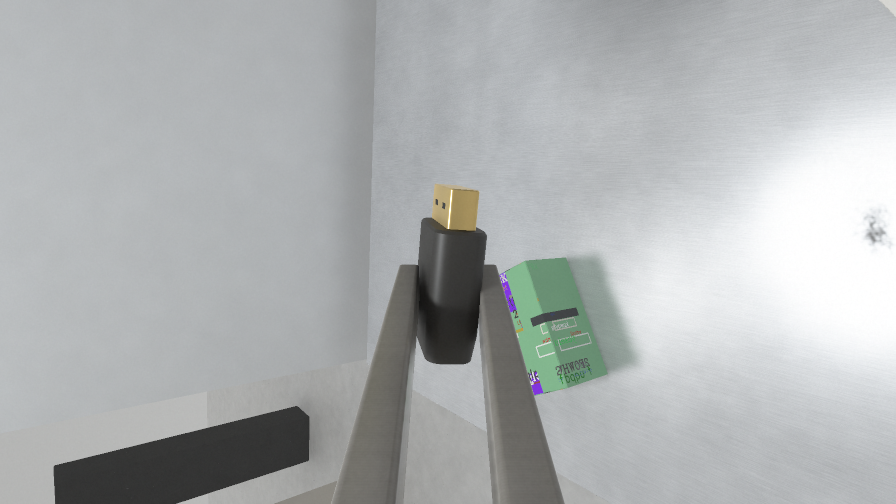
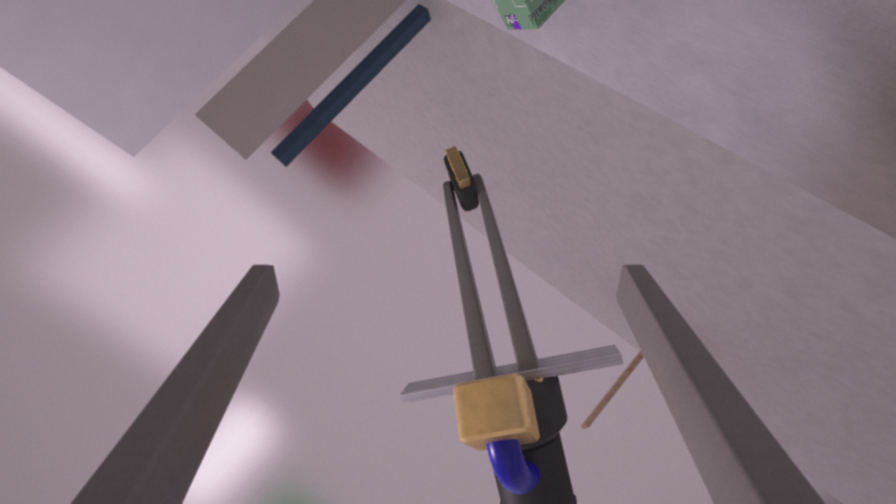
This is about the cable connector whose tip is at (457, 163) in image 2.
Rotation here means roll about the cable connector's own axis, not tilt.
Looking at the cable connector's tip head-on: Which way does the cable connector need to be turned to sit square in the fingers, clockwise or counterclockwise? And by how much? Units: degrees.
11° clockwise

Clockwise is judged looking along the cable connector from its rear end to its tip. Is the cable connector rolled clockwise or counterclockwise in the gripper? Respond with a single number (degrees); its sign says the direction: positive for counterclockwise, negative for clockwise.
-11

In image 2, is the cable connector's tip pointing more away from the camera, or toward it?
toward
